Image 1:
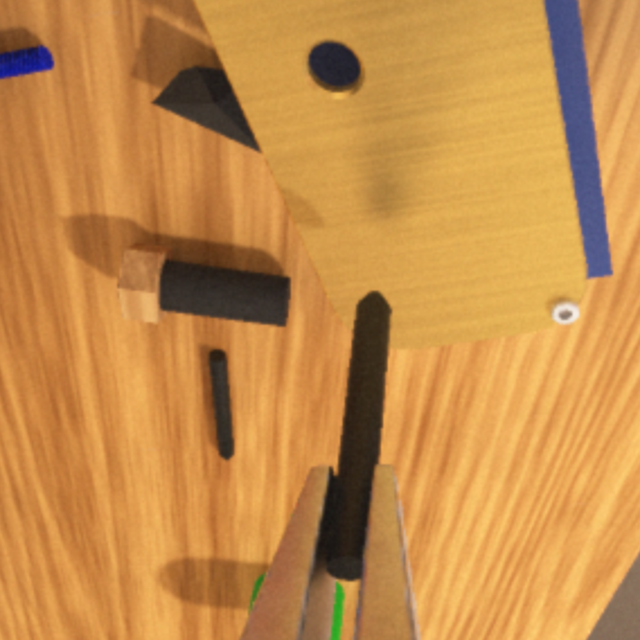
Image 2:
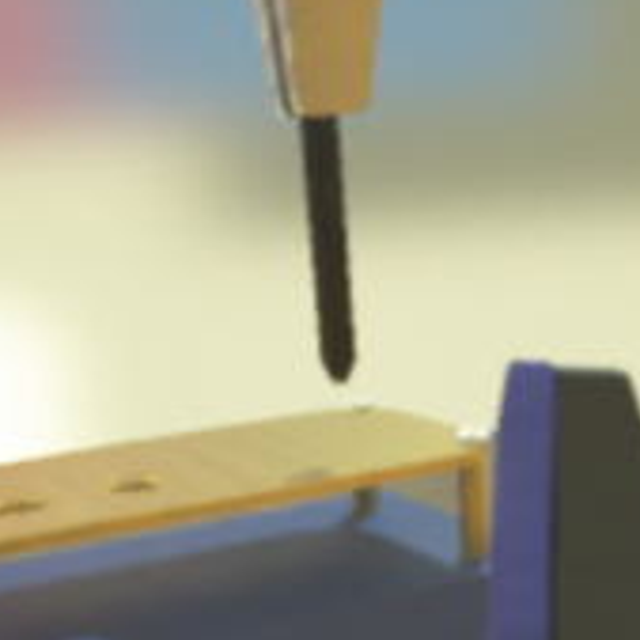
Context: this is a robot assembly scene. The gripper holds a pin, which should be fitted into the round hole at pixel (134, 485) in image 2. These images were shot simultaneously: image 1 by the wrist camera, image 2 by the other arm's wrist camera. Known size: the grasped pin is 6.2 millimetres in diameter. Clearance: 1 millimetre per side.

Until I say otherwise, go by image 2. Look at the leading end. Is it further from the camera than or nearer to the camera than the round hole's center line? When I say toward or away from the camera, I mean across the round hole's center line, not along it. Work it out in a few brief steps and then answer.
Image 2: leading end at [340, 383], round hole at [134, 485]
Image 1: leading end at [375, 295], round hole at [333, 70]
Let g be the gap along the axis, d the offset away from image 2's camera, and s the offset to the right in image 2
s ≈ 34.3 mm
In image 2 it looks 13.1 mm out along the axis: 0.97 g + 0.23 d - 0.02 s = 13.1
In image 1 it looks 14.8 mm across the axis (right is positive): 0.99 d + 0.13 s = 14.8
Solving: g = 11.7 mm, d = 10.4 mm
So: Further

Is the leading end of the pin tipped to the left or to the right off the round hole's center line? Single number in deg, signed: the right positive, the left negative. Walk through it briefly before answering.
Leading end at [340, 383]
30 mm back along its center line: [324, 194]
If it were straight, that would be at [328, 193]
The difference has a component of 3.5 px to the left
At about 6.36 px/mm, that's 3.5 / 6.36 = 0.6 mm
Its back end leans asin(0.6 / 30) = 1° that way, so its leading end points to the right
So: 1

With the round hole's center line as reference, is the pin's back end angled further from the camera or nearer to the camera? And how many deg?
Further, 1°
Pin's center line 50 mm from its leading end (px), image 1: [352, 526]
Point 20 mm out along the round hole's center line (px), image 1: [318, 143]
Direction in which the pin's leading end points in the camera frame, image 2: [0.08, 0.96, 0.28]
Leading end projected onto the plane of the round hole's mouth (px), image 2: [344, 453]
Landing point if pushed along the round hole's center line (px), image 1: [380, 253]
